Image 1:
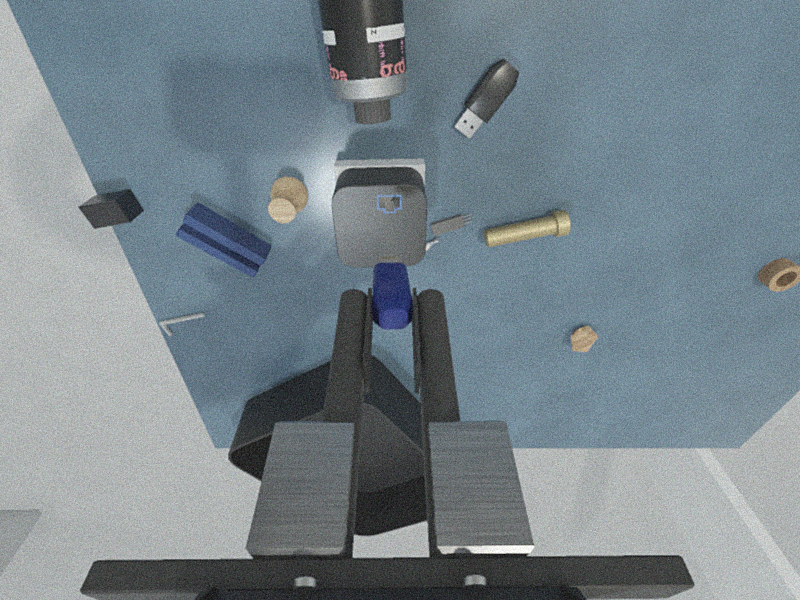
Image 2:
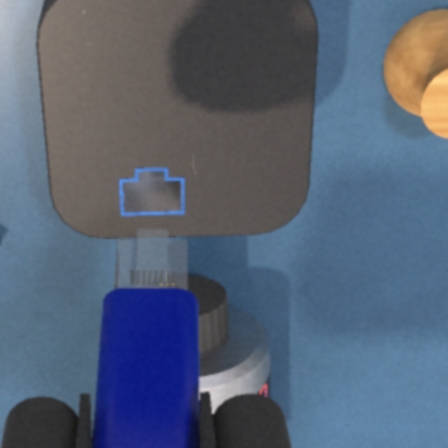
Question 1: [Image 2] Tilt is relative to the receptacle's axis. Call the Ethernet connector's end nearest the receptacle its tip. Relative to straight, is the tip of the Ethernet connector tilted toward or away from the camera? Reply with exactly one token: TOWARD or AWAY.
TOWARD
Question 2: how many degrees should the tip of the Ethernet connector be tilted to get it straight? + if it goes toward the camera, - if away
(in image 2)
-11°
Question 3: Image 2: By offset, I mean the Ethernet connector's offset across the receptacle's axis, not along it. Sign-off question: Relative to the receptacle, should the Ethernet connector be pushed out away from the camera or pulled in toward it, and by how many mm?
Out away from the camera, 11 mm
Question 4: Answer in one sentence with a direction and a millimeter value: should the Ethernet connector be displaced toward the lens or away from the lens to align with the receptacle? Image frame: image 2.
It should be displaced 11 mm away from the lens.
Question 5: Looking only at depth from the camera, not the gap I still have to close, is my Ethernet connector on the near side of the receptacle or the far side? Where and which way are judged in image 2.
It's on the near side.
